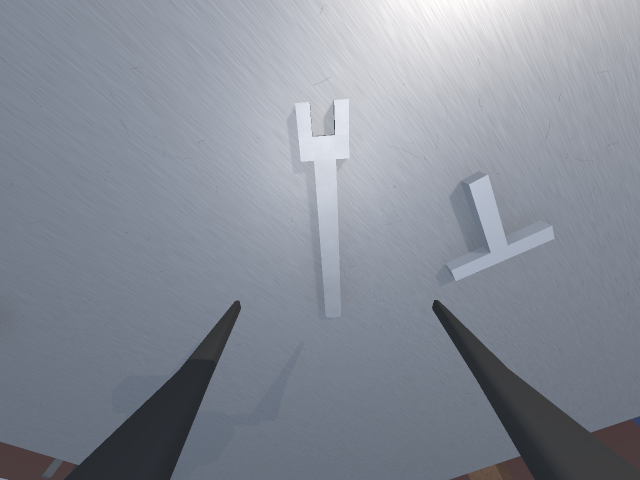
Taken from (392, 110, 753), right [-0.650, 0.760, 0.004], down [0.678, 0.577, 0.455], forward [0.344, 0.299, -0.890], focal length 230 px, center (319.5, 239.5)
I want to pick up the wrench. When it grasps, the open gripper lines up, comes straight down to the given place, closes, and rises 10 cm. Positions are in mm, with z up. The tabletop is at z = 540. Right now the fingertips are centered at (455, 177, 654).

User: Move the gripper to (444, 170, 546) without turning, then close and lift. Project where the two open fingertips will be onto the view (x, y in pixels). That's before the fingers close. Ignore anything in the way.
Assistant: (274, 213) and (388, 213)

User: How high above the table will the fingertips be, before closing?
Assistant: 6 mm

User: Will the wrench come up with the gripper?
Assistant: Yes

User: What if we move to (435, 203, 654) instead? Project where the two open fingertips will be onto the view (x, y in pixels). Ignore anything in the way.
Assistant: (297, 305) and (489, 305)

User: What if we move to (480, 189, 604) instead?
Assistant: (255, 285) and (389, 285)

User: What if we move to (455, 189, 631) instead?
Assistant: (266, 289) and (428, 288)

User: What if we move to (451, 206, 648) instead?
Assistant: (286, 316) and (461, 315)
